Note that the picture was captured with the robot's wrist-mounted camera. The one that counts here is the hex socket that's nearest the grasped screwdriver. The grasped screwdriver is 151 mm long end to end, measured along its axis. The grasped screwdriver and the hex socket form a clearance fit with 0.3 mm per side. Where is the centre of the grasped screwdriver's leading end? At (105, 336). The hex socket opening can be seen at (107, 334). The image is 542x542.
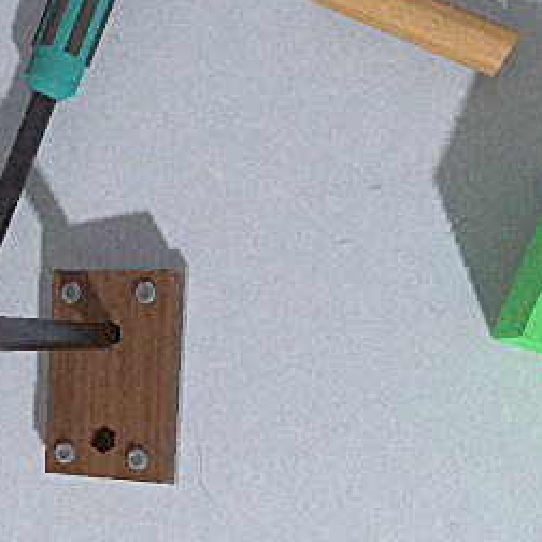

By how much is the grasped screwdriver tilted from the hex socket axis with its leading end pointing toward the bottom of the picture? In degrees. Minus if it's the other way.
-1
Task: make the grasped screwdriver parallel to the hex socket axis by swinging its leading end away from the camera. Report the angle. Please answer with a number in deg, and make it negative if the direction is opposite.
0
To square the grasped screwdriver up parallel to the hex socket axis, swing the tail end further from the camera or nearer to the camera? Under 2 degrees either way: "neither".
neither
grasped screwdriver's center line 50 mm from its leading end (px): (26, 334)
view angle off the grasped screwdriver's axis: 18 degrees
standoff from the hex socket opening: 0.2 mm
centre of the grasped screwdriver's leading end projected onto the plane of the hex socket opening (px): (105, 336)
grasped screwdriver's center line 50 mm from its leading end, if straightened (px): (26, 331)
